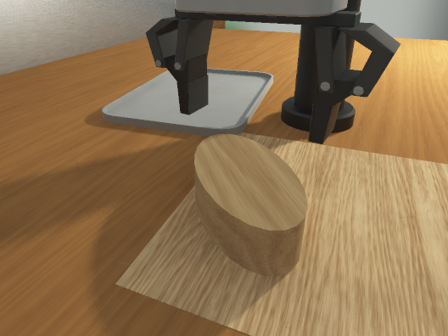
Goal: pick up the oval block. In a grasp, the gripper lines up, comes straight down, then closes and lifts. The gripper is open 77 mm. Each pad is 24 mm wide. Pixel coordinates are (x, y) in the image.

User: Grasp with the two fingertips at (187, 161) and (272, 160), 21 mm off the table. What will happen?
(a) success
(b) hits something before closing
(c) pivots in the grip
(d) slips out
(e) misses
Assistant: a
